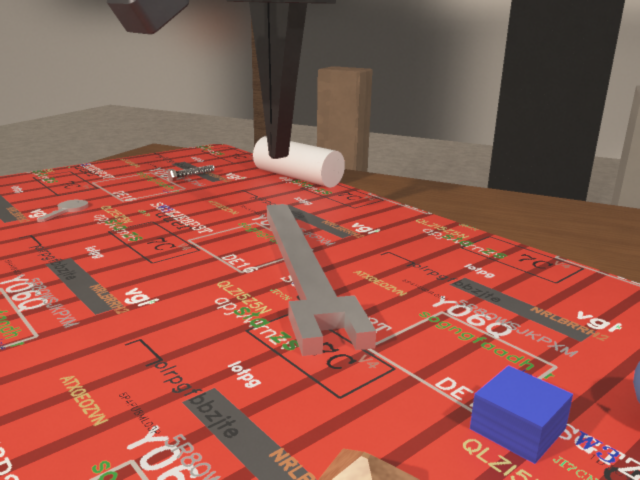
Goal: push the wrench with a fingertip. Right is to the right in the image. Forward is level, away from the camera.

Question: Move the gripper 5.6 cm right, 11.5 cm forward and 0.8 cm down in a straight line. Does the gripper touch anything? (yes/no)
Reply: no
